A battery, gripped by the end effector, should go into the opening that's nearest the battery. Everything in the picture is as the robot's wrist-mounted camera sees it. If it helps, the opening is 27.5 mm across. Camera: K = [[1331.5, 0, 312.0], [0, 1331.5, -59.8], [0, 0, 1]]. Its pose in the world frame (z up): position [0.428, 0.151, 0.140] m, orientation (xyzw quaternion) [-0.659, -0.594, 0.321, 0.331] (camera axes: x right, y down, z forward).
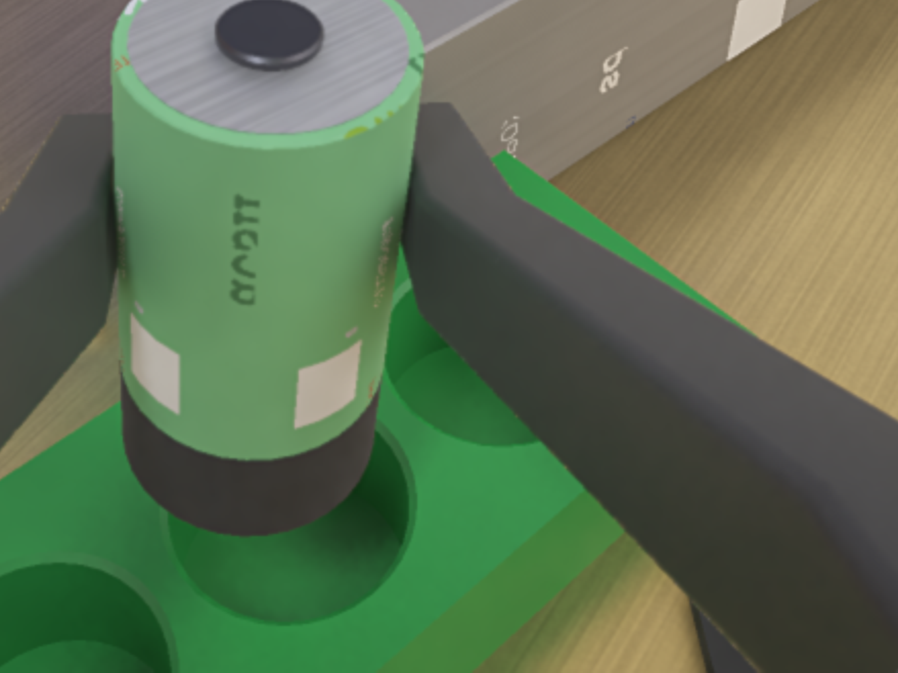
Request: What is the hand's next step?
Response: Swing the battery's upper end 5° to the left, pivoting on its leading end. Shift the battery 4 mm to the right and 3 mm further from the camera. Then slide it straight in.
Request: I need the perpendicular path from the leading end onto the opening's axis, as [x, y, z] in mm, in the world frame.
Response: [-2.6, 3.6, 0.0]
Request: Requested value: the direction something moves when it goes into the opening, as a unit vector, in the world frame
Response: [0.00, 0.00, -1.00]
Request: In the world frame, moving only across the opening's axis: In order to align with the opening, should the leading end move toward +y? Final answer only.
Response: yes
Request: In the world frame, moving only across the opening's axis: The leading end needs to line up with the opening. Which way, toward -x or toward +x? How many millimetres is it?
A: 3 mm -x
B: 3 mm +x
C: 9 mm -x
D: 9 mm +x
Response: A
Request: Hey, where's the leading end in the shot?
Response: [248, 423]
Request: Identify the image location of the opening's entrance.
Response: [288, 497]
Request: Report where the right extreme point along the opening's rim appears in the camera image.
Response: [407, 484]
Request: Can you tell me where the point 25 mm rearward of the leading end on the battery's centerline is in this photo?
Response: [257, 252]
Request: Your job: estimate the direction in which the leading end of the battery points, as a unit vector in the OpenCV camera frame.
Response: [-0.06, 0.84, 0.55]
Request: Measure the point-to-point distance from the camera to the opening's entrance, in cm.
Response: 16.3 cm
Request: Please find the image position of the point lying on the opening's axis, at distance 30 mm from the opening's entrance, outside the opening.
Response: [275, 324]
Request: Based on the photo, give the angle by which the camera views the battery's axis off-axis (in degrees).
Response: 37
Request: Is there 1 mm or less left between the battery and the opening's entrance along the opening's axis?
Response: no
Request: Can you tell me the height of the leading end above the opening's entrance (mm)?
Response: 18
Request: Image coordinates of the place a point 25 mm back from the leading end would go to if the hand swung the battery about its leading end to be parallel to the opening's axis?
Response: [233, 259]
